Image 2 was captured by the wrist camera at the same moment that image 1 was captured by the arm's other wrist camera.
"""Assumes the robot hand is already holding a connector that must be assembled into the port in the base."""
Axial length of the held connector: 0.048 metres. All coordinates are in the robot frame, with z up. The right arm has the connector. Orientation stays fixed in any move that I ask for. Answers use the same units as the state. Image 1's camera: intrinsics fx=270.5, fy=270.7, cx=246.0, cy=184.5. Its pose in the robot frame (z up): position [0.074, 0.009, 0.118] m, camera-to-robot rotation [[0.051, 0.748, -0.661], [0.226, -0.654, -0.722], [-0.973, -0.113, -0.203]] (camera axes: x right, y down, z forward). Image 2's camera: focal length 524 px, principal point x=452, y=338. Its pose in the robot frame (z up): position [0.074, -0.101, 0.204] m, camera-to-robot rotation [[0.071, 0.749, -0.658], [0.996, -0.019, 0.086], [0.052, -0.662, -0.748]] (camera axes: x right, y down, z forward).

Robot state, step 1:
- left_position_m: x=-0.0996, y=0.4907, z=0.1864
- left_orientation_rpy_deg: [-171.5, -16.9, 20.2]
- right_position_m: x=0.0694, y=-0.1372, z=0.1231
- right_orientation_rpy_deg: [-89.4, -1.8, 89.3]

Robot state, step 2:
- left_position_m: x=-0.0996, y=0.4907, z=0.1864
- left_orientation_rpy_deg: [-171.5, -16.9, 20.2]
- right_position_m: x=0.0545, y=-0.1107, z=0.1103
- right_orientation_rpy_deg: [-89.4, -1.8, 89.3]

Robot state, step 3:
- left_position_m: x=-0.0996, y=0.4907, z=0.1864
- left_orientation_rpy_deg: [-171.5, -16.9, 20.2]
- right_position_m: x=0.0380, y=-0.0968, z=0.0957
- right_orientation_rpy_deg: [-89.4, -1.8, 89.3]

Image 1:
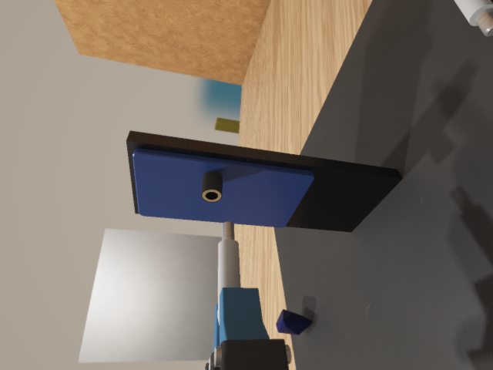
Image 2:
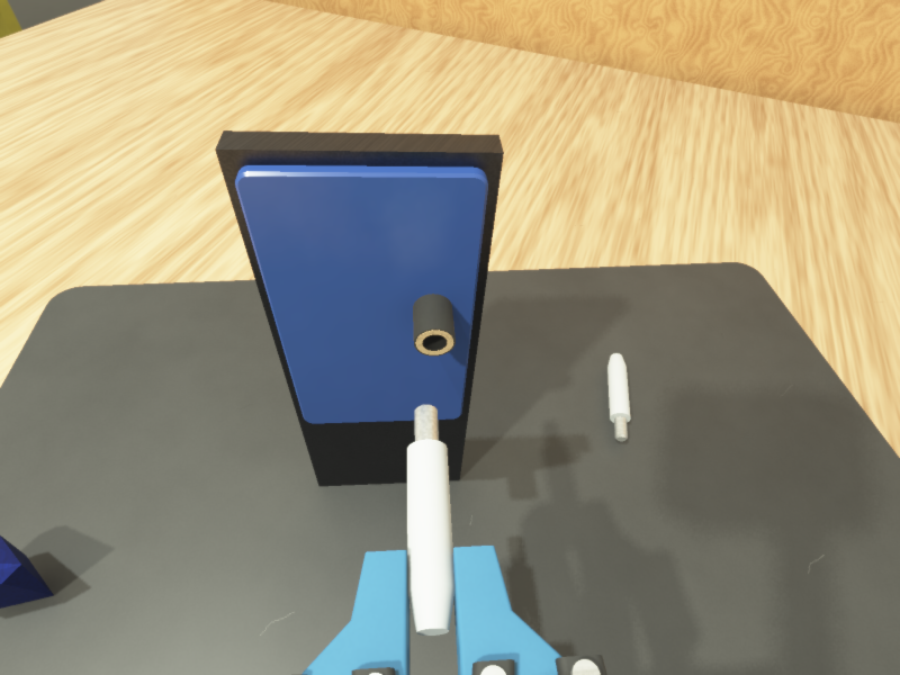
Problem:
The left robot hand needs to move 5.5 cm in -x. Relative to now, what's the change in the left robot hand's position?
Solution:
x=-0.0550, y=0.0000, z=0.0000
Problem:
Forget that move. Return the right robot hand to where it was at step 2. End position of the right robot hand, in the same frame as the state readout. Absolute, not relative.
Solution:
x=0.0545, y=-0.1107, z=0.1103
